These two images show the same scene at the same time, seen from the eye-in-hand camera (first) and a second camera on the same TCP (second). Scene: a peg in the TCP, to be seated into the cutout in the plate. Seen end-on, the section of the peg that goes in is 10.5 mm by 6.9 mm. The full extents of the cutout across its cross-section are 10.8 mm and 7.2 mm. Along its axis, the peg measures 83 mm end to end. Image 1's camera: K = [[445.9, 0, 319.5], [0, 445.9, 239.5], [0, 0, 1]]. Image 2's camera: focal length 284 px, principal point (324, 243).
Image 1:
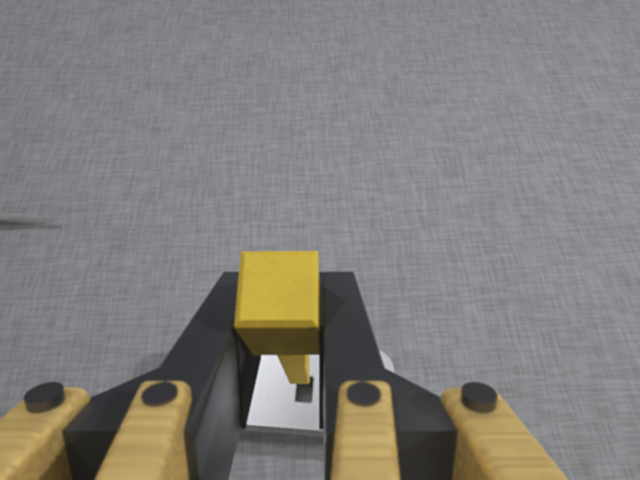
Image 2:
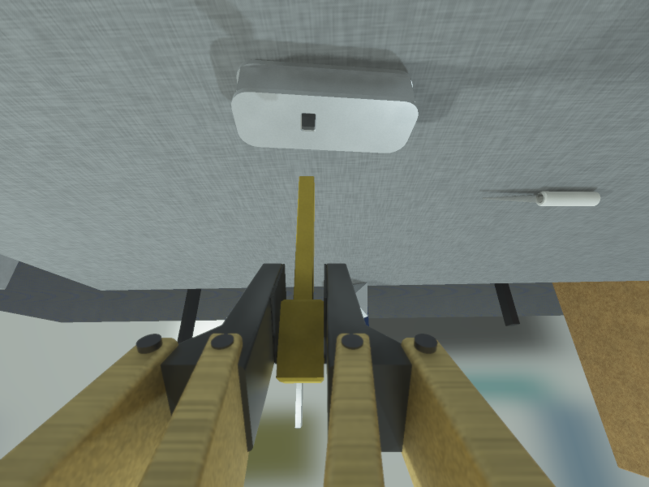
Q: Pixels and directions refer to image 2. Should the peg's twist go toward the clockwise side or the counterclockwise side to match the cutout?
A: clockwise

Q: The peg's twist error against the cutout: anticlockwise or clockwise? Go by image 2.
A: The twist error is anticlockwise.

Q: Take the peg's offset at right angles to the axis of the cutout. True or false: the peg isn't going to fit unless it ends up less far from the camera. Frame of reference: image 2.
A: False

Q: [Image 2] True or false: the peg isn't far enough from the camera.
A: True

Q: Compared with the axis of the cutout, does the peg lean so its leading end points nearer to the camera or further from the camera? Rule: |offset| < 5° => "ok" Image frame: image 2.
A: ok

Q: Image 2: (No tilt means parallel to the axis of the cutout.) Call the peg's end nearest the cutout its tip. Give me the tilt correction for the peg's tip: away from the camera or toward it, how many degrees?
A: Toward the camera, 3°

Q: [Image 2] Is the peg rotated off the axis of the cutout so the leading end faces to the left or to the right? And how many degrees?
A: 0°

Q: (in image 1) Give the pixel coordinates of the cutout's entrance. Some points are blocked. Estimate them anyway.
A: (304, 388)

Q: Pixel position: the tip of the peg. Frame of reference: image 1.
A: (299, 368)

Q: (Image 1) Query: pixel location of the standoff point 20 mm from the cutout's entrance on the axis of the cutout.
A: (302, 378)

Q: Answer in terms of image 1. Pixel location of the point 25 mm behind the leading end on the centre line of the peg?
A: (295, 353)

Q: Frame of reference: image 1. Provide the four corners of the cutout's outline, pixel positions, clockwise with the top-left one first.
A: (297, 375), (313, 376), (311, 402), (294, 401)

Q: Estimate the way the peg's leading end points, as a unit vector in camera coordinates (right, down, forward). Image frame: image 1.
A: [0.01, 0.44, 0.90]

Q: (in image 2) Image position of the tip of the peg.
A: (307, 182)

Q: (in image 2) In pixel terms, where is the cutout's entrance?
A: (308, 122)

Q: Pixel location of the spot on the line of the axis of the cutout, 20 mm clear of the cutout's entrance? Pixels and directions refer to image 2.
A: (307, 151)

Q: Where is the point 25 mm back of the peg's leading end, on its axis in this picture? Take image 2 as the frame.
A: (305, 228)

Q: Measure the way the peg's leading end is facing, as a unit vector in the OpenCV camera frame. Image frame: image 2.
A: [-0.01, -0.88, 0.47]

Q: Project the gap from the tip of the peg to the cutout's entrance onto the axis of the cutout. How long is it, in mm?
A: 39 mm

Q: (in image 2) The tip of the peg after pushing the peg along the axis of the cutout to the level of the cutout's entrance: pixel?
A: (308, 121)

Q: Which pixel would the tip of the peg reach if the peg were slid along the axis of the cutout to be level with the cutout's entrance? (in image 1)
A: (303, 390)

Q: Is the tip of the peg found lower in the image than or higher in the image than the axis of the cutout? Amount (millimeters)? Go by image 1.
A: lower, 1 mm
